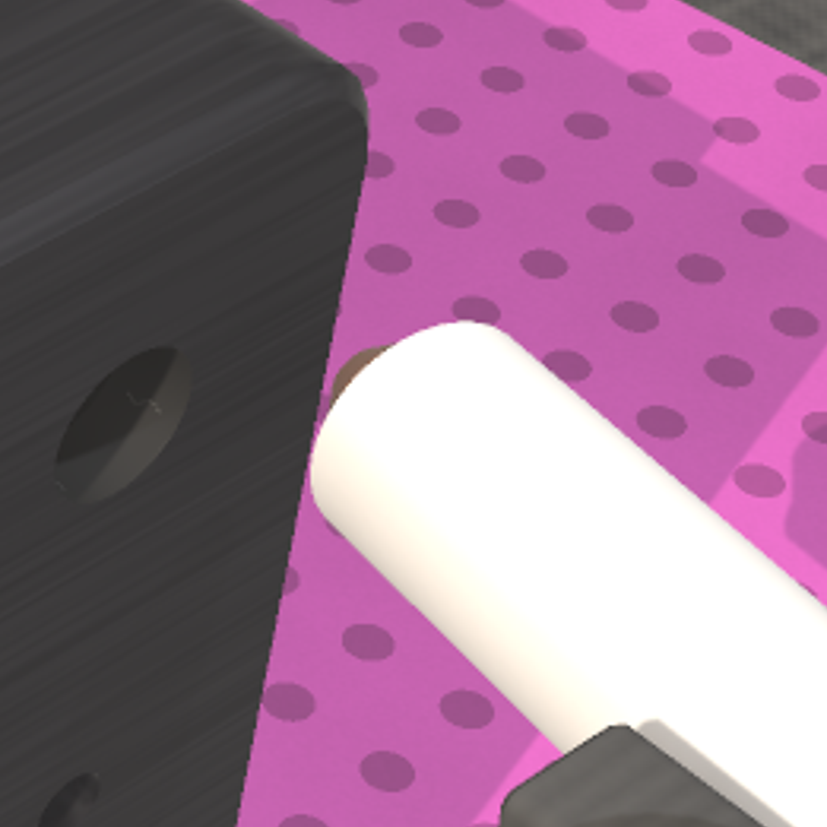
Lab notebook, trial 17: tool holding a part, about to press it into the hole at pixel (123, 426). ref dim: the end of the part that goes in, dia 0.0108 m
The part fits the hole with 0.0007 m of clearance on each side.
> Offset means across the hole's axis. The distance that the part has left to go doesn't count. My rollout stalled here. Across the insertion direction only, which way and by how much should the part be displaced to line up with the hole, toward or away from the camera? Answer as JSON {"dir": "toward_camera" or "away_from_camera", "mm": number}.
{"dir": "toward_camera", "mm": 10.4}
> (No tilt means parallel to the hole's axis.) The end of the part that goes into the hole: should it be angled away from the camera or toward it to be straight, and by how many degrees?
Toward the camera, 14°
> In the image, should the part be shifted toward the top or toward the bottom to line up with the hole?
Toward the bottom
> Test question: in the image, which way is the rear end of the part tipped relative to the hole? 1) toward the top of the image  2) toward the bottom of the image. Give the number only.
2
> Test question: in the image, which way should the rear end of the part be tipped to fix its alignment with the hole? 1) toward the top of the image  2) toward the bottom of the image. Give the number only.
1
